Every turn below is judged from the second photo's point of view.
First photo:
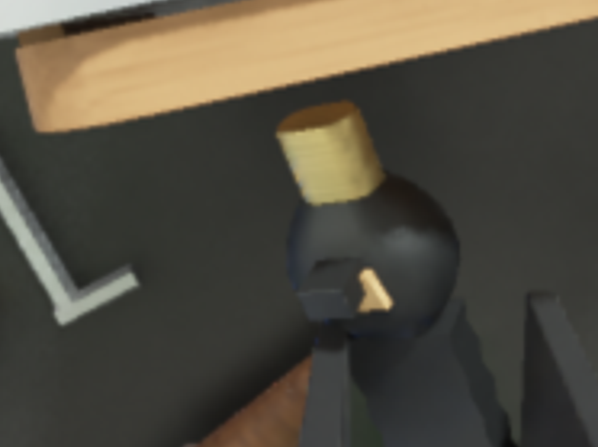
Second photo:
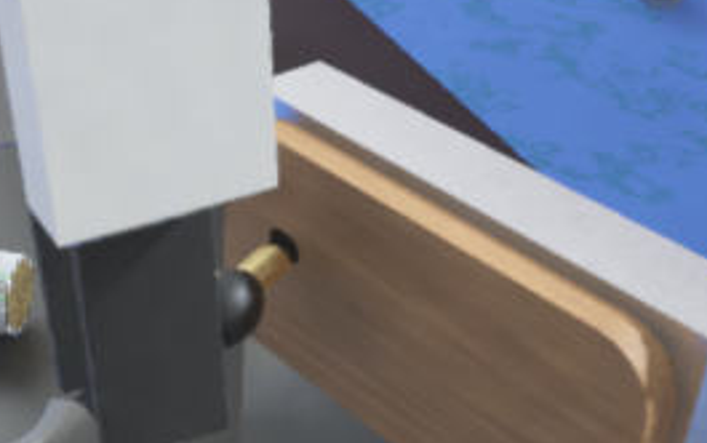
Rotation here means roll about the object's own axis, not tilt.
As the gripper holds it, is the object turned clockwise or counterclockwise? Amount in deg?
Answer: Counterclockwise, 21°
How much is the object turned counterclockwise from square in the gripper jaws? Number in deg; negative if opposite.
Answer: 21
